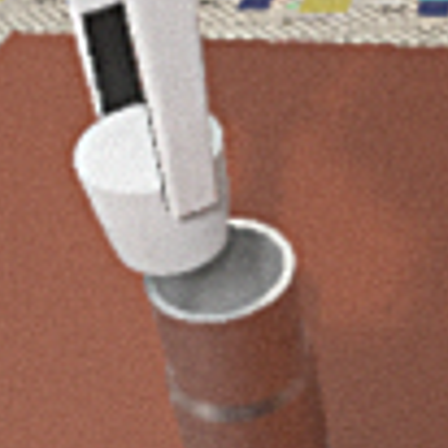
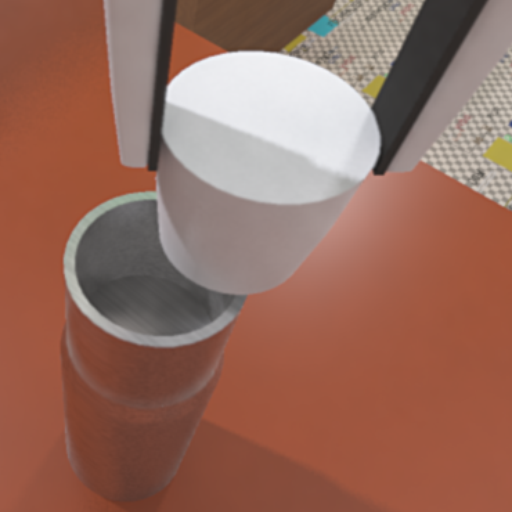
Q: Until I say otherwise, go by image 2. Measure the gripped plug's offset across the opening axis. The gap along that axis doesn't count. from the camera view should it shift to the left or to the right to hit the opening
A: to the left
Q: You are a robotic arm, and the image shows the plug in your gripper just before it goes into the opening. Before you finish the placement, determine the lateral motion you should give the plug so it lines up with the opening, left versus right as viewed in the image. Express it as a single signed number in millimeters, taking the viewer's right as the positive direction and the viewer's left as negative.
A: -12.9 mm
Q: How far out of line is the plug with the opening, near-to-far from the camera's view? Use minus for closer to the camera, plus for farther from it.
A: +9.0 mm
